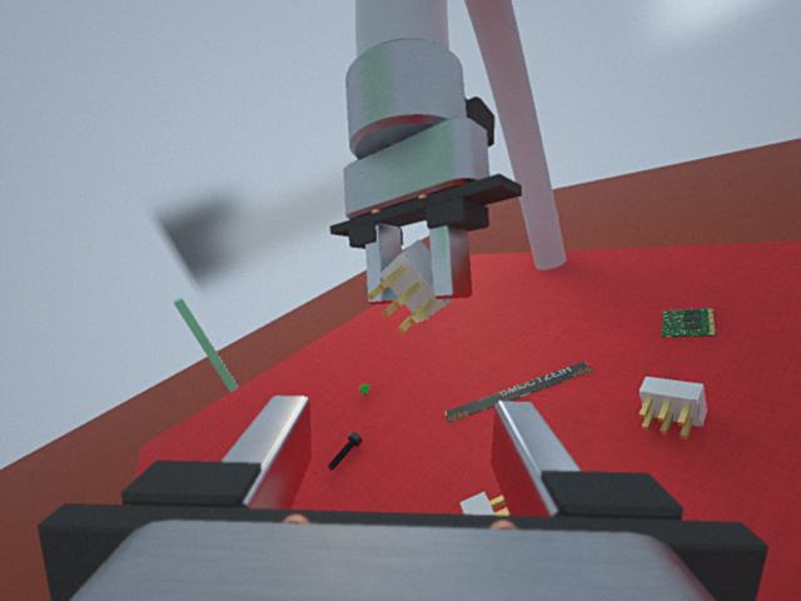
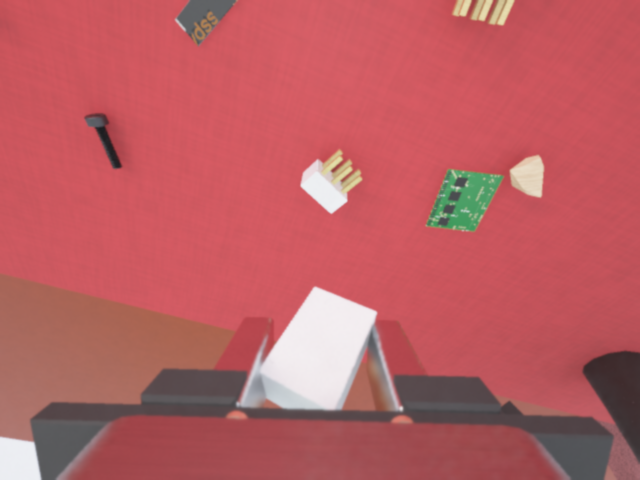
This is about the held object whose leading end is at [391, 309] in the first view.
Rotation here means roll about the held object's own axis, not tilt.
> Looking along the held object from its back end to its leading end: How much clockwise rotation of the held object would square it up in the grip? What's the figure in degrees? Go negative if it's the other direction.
-25.4
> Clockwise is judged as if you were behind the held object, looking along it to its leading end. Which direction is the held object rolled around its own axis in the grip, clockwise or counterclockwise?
clockwise
